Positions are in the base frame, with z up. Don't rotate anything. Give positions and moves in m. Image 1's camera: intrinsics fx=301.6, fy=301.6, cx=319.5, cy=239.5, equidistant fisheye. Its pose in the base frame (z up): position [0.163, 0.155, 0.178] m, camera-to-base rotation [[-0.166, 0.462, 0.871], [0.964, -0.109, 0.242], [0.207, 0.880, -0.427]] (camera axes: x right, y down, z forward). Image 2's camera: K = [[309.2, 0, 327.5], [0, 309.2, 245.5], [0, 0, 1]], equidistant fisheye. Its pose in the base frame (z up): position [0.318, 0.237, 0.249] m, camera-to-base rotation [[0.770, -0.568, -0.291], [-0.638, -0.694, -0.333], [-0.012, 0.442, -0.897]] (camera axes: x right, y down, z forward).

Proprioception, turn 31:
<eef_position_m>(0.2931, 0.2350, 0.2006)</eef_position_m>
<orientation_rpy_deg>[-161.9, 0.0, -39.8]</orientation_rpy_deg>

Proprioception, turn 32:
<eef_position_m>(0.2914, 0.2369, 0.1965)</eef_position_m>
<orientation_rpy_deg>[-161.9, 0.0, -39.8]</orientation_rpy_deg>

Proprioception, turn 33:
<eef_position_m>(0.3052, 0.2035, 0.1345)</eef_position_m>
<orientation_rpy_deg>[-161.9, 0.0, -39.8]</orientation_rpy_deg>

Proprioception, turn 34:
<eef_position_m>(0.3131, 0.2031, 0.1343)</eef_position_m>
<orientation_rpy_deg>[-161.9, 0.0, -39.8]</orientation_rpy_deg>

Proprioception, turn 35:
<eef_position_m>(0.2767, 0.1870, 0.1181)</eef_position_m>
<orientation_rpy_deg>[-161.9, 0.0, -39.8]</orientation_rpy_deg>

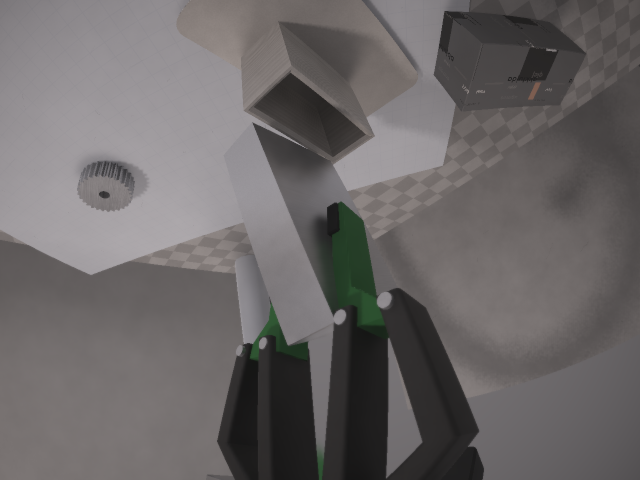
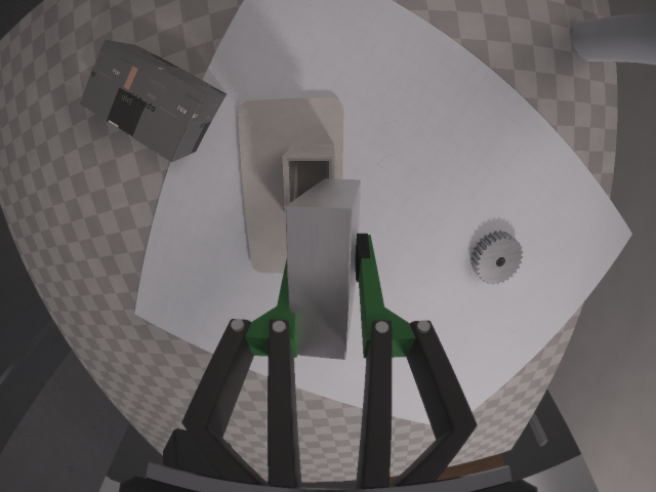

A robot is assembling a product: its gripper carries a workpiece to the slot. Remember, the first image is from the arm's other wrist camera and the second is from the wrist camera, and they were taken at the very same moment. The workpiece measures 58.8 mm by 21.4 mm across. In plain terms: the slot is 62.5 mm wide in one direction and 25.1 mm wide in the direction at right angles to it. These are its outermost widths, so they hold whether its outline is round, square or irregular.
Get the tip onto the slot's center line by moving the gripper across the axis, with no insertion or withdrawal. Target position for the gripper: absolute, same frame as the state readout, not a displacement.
(0.2654, 0.2054, 0.1181)

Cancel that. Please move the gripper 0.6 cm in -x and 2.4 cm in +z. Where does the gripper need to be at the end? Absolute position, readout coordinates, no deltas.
(0.2707, 0.1870, 0.1421)

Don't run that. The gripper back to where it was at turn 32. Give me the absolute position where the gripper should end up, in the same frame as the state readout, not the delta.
(0.2914, 0.2369, 0.1965)
